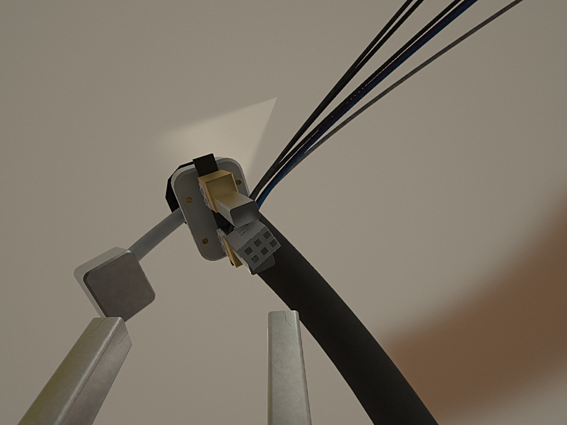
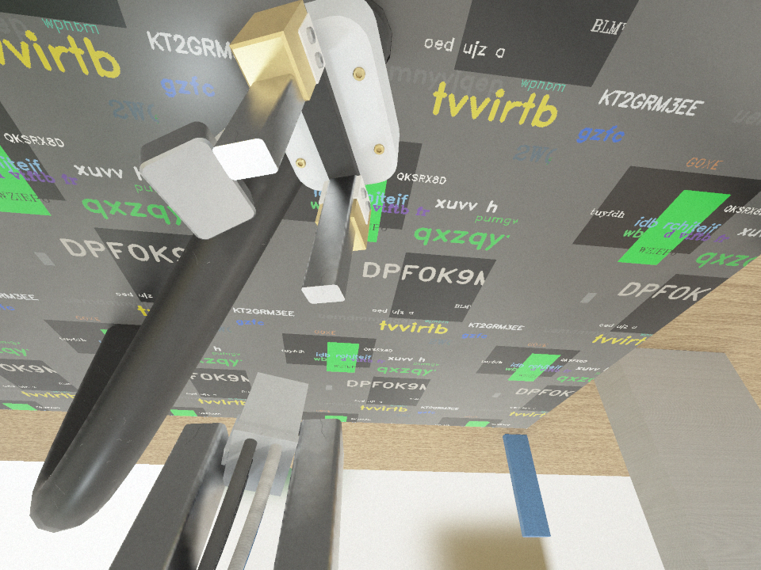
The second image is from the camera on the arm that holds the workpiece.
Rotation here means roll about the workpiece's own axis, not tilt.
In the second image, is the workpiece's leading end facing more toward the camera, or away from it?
Away
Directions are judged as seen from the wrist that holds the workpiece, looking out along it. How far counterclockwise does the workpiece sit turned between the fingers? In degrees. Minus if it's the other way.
-19
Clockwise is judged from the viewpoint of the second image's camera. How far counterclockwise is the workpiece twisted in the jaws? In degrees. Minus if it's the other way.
-19
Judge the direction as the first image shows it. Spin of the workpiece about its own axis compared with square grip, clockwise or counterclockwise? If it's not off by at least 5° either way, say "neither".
Counterclockwise
